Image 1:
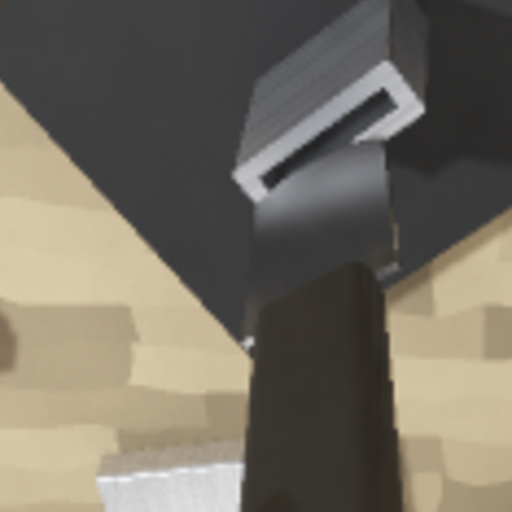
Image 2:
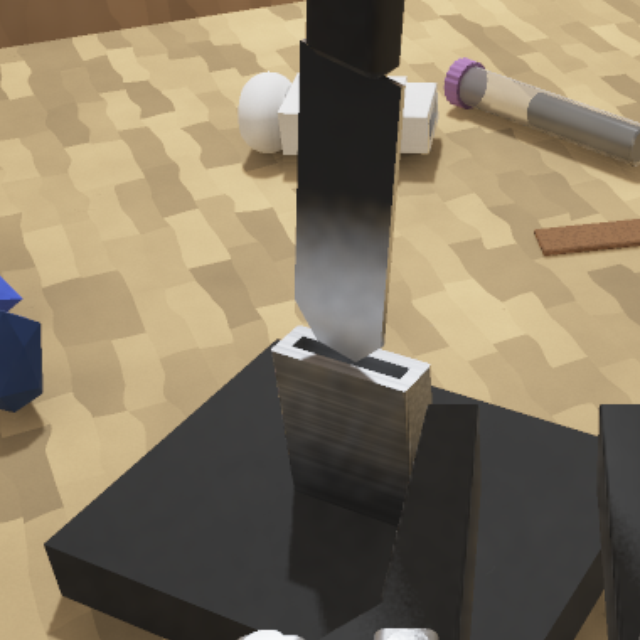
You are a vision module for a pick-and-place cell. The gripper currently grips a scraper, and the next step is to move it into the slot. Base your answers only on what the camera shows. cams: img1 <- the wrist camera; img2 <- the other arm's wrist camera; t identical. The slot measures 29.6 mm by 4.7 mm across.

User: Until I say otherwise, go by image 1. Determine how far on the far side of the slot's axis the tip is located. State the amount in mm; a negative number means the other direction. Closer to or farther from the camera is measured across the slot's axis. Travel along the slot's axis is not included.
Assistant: 2.7
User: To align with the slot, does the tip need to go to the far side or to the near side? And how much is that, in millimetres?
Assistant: Near side, 2.7 mm
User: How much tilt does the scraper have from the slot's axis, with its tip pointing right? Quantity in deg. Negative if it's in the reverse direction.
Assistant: -3
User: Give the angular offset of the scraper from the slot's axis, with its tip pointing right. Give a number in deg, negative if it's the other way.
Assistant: -3
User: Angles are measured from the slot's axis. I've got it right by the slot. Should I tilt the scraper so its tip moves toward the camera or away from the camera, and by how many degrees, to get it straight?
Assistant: Tip toward the camera, 7°
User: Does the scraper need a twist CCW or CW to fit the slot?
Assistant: It needs a 9° twist CCW.
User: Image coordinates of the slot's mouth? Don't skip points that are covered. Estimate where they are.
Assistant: [327, 143]
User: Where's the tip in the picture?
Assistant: [319, 160]
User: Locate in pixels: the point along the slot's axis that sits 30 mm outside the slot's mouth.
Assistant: [315, 217]
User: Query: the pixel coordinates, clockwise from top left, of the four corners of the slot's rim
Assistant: [257, 177], [383, 86], [399, 106], [273, 196]
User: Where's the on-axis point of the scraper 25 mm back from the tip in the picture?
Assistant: [319, 205]
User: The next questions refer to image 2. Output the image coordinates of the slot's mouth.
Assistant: [350, 357]
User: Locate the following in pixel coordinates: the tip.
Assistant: [337, 350]
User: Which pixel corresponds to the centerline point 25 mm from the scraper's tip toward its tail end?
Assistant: [341, 258]
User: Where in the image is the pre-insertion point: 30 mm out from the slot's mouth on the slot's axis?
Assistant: [337, 244]
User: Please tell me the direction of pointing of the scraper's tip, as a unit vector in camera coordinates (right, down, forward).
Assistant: [-0.15, 0.75, 0.64]
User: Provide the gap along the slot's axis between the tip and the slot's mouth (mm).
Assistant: 1.9 mm
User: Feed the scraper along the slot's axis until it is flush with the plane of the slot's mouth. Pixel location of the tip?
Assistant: [337, 357]
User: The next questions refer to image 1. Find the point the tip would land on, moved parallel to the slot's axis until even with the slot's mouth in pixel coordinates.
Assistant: [320, 155]
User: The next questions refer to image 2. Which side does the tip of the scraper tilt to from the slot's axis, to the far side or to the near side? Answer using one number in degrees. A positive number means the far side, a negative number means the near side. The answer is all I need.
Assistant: 2
